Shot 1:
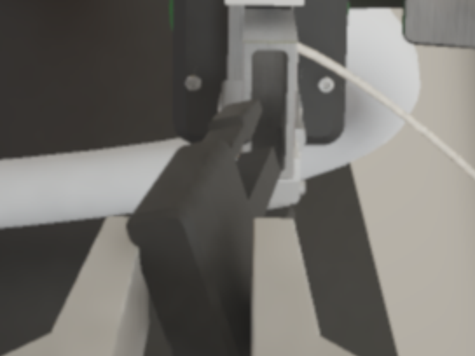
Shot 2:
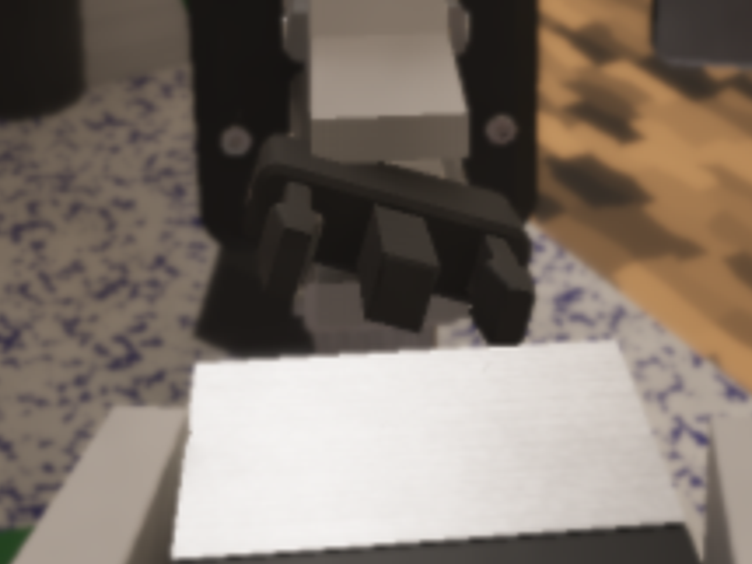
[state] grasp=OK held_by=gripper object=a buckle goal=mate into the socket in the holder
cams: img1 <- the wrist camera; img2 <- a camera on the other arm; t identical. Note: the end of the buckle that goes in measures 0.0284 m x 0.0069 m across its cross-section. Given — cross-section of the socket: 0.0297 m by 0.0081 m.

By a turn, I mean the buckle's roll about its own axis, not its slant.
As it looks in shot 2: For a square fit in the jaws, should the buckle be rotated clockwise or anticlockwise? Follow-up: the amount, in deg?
anticlockwise, 18°
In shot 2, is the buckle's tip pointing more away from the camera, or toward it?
toward
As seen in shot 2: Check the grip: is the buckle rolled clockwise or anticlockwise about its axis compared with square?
clockwise
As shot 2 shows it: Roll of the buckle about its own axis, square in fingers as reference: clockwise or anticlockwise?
clockwise
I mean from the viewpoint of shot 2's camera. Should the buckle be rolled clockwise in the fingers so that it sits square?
no
